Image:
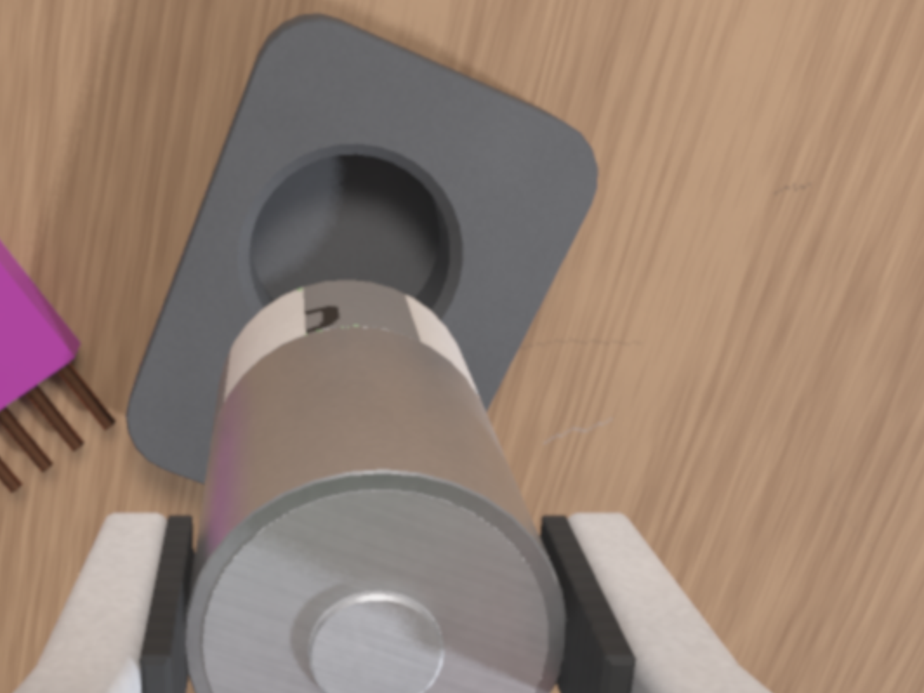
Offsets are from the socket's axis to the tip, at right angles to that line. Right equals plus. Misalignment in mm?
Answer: -4.5 mm

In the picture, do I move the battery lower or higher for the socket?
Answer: Move it higher in the picture.
